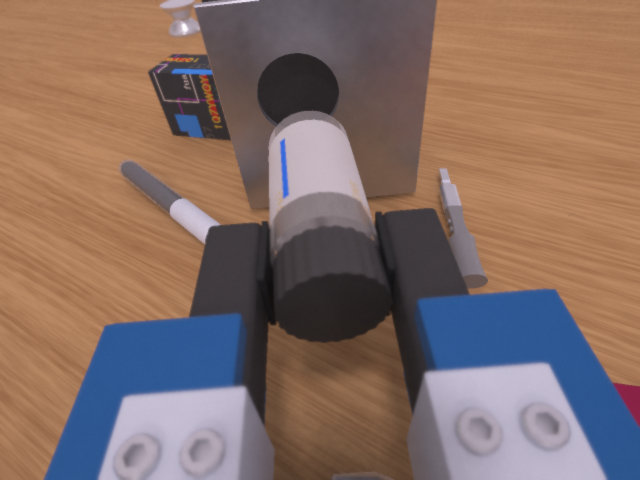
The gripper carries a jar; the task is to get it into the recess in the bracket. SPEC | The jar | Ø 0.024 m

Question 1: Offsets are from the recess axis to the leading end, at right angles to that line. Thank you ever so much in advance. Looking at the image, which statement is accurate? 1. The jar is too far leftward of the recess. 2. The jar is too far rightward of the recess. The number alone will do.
2
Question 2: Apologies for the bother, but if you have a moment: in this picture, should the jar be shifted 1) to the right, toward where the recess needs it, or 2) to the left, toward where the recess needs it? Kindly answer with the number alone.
2
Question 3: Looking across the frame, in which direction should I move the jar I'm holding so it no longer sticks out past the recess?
To the left.
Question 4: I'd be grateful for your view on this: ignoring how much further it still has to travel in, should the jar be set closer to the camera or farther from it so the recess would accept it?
closer
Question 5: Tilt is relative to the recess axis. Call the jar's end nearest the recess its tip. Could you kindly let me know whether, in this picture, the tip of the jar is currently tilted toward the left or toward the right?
The tip is tilted toward the left.
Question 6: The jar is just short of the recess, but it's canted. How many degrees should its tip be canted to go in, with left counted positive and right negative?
-3°
